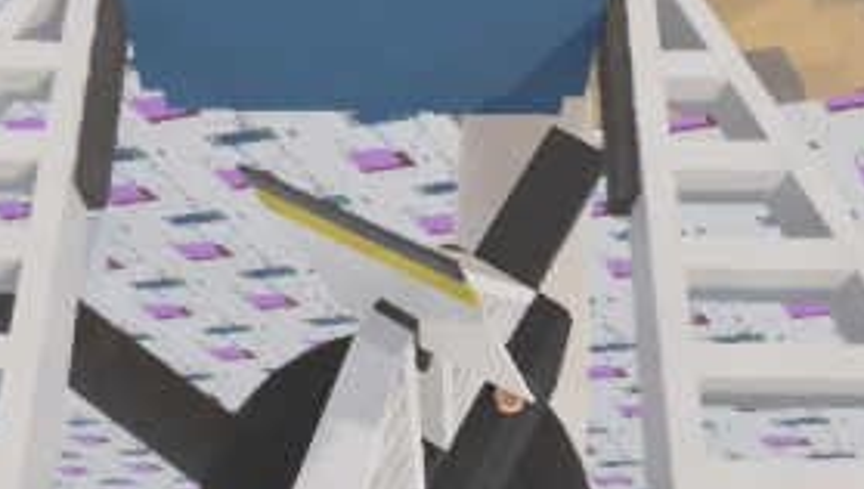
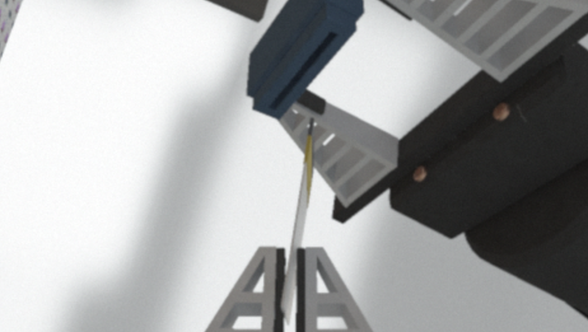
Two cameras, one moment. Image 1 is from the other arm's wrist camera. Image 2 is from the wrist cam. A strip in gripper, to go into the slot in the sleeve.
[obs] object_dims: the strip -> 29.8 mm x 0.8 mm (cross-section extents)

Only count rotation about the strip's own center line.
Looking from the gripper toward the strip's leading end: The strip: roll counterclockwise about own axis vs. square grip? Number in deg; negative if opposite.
+1
